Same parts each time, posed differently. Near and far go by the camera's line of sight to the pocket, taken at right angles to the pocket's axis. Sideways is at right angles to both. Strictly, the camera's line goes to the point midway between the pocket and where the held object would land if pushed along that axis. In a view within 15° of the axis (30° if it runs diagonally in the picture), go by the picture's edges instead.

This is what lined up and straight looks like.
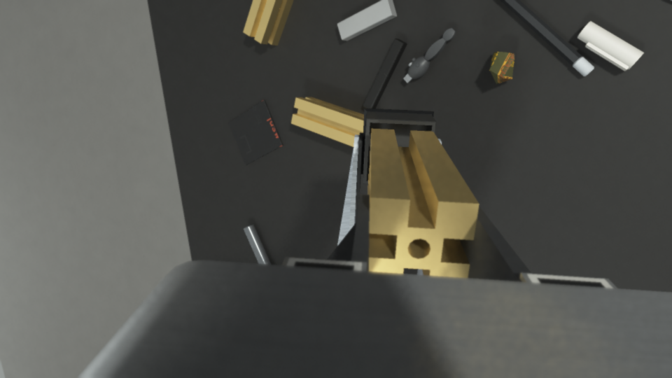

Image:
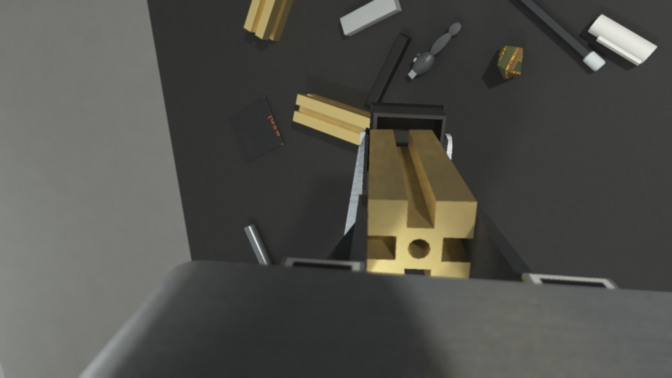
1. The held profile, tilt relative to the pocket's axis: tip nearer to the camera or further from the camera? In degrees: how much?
0 degrees
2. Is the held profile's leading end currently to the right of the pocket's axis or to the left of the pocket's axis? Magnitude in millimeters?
5 mm left
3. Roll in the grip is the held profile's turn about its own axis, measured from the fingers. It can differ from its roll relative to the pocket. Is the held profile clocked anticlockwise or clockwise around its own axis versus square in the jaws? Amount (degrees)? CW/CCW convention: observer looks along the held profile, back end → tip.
2 degrees anticlockwise
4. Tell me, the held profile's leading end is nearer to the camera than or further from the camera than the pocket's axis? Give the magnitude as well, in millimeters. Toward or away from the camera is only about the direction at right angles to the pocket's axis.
3 mm further
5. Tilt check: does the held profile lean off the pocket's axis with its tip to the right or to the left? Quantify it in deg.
0 degrees
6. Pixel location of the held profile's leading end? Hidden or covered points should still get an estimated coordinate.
(399, 159)
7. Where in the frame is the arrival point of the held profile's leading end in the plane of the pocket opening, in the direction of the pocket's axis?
(399, 158)

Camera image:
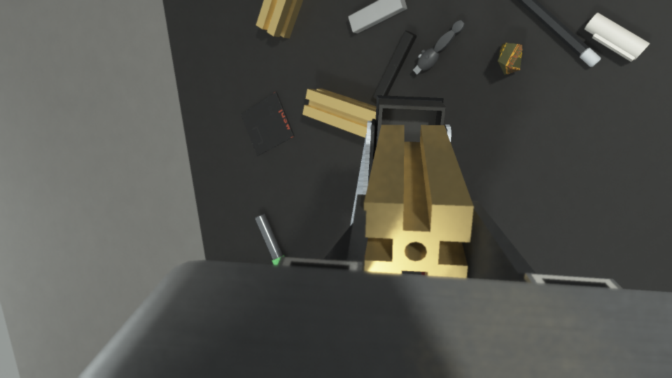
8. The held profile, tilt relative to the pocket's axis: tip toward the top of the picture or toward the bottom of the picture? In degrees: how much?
2 degrees up
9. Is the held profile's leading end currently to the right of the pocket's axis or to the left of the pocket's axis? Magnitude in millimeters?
1 mm left
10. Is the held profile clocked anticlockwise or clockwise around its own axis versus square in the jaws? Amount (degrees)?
3 degrees anticlockwise
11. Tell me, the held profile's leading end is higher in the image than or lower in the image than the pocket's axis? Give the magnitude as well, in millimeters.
2 mm lower
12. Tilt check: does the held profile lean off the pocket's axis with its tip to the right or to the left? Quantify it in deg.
3 degrees right
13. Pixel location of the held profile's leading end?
(411, 154)
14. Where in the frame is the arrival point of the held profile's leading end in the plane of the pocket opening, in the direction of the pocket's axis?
(408, 142)

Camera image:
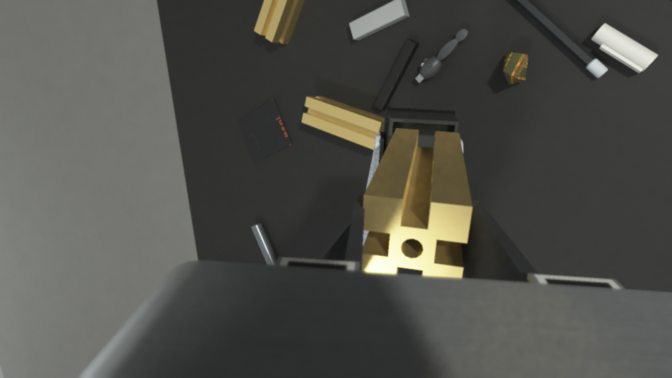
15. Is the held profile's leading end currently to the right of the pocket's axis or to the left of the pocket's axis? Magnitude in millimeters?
0 mm
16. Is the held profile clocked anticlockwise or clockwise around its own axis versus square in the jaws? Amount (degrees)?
0 degrees
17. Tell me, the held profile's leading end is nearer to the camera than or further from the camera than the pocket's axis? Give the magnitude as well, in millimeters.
0 mm
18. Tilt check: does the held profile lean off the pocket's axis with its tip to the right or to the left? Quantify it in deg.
8 degrees right
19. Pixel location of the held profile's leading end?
(424, 160)
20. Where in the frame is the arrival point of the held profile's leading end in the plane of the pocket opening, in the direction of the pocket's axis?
(421, 152)

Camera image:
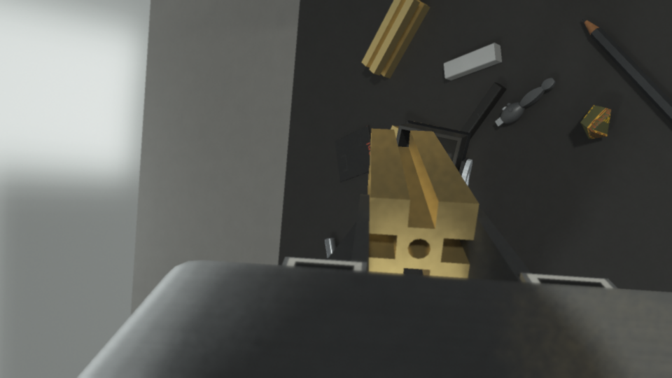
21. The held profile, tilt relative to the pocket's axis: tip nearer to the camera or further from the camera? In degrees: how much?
14 degrees further
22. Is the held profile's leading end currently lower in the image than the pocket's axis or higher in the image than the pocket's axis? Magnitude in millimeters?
6 mm higher
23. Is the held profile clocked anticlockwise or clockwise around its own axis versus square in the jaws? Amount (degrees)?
0 degrees
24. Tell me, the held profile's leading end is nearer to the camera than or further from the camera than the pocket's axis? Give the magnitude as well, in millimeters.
2 mm further
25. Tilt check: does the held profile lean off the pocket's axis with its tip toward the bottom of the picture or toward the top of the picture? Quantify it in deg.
16 degrees up
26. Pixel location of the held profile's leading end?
(399, 159)
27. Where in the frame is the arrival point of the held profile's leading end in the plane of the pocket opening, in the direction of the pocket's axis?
(414, 153)

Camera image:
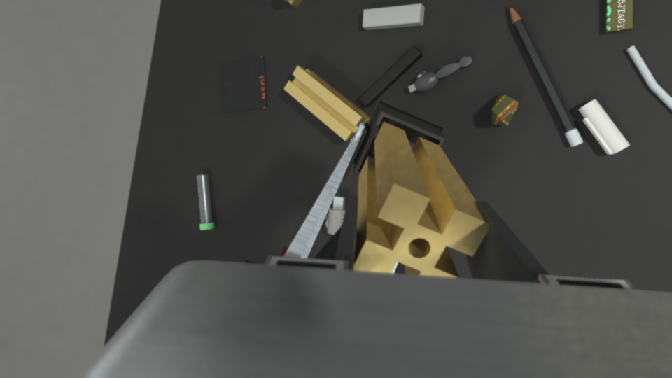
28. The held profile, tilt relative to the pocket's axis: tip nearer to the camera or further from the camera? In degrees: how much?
0 degrees
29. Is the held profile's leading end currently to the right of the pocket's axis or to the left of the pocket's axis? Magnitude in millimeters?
1 mm left
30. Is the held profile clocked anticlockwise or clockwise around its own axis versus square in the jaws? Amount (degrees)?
21 degrees clockwise
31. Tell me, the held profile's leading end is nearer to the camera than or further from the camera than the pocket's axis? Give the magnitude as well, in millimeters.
0 mm
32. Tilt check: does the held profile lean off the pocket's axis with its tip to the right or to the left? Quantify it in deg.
0 degrees
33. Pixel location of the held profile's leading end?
(398, 160)
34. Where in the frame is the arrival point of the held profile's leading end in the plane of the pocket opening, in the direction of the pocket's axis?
(397, 156)

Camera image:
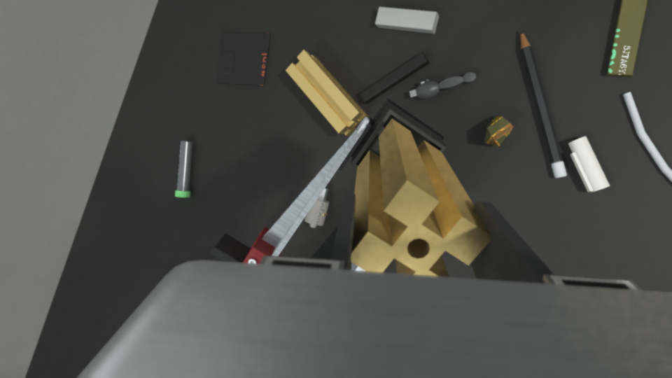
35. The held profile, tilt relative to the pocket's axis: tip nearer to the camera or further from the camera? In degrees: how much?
0 degrees
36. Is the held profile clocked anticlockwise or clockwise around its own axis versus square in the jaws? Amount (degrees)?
31 degrees clockwise
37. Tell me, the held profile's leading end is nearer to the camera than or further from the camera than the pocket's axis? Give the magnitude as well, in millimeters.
1 mm nearer
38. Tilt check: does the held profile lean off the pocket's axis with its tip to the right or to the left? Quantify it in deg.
0 degrees
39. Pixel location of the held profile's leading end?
(398, 159)
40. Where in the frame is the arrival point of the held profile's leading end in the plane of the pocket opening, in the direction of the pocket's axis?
(397, 155)

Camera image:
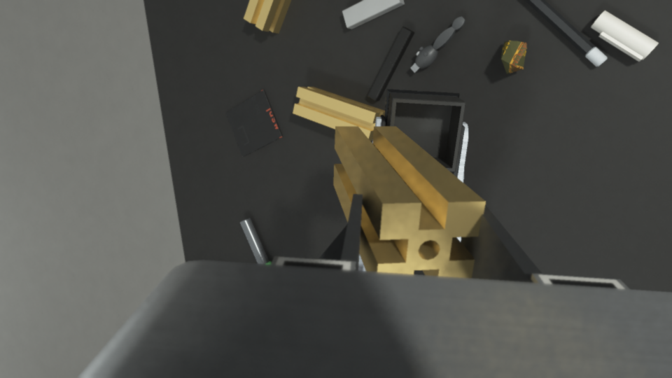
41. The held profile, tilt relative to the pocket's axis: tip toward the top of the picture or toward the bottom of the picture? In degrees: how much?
2 degrees up
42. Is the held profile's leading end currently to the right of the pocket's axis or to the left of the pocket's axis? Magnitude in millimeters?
30 mm left
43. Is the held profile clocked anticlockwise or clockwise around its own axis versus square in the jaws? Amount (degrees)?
0 degrees
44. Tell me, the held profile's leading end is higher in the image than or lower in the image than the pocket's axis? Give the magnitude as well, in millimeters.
9 mm lower
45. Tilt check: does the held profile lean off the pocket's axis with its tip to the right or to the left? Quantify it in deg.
11 degrees left
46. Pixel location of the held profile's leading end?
(364, 155)
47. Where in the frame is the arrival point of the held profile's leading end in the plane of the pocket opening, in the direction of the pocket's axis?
(364, 152)
